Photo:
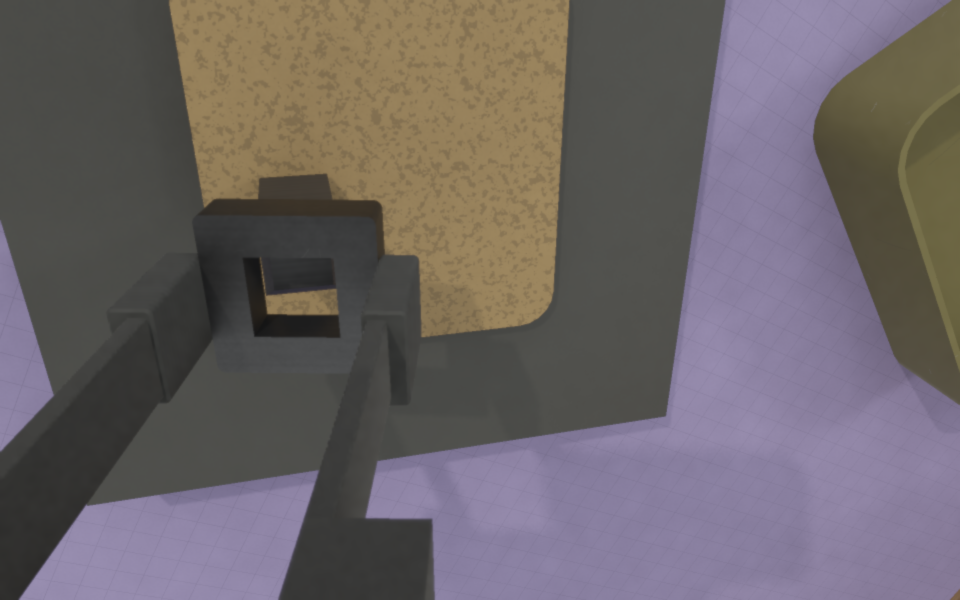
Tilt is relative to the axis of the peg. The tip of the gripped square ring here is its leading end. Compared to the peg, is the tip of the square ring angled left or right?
Right.

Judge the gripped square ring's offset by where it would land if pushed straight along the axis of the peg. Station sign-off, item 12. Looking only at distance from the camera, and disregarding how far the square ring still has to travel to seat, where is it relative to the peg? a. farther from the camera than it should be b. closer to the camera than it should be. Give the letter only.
a
